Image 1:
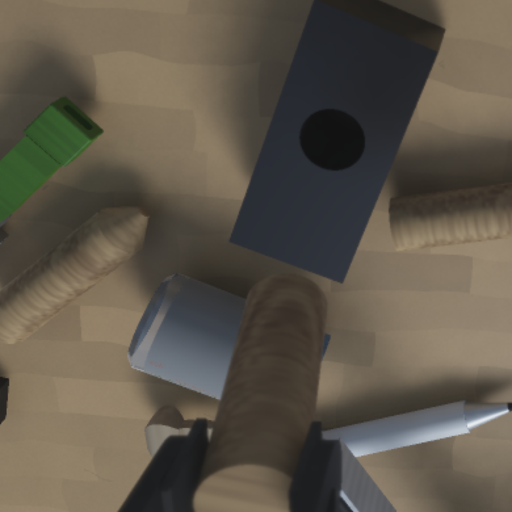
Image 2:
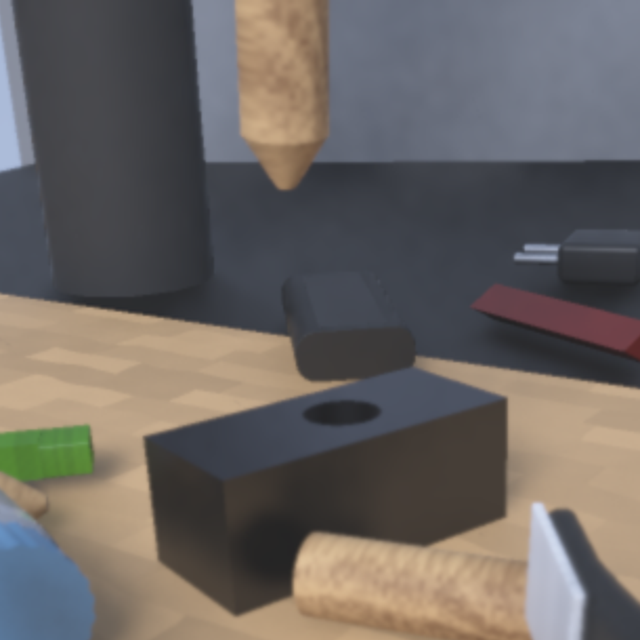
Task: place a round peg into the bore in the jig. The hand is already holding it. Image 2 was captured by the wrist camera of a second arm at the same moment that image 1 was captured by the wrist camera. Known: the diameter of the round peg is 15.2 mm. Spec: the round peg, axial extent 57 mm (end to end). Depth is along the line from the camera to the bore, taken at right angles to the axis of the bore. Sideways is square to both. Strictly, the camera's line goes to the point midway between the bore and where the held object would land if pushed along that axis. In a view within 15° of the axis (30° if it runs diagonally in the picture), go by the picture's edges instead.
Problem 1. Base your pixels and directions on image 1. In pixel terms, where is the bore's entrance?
(332, 140)
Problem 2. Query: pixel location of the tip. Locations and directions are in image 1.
(292, 280)
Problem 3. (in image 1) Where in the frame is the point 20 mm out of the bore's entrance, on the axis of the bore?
(315, 169)
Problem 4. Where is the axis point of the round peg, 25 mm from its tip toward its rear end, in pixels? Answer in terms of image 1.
(277, 359)
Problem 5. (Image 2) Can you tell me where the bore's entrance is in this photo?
(342, 412)
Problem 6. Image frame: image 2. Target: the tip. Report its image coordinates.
(286, 186)
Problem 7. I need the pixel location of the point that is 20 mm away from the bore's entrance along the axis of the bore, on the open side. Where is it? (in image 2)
(337, 314)
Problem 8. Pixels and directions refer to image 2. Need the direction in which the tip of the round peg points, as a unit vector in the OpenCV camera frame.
[-0.01, 0.85, 0.52]
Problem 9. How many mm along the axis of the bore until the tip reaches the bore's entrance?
45.8 mm
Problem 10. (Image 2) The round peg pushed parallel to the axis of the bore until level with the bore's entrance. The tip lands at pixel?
(302, 434)
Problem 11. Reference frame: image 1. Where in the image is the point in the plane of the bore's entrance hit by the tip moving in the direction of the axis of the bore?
(334, 193)
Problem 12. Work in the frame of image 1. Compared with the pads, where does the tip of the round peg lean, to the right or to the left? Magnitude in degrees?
7° left
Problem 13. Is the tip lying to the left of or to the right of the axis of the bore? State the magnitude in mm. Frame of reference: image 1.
6.4 mm right
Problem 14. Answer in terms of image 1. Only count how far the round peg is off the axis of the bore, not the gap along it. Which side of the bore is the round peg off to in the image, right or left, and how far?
Right, 6.4 mm
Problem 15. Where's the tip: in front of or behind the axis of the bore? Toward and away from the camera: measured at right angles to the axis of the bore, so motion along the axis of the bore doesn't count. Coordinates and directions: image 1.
behind
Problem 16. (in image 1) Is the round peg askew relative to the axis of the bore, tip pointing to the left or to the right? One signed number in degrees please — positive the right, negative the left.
-8
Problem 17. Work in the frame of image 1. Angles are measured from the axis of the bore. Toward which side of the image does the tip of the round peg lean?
Left
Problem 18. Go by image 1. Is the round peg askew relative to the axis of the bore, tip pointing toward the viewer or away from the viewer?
toward
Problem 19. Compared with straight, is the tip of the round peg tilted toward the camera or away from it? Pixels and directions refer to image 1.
The tip is tilted 2° toward the camera.
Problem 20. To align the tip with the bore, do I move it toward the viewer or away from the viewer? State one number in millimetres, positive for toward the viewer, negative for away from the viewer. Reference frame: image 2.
-11.5
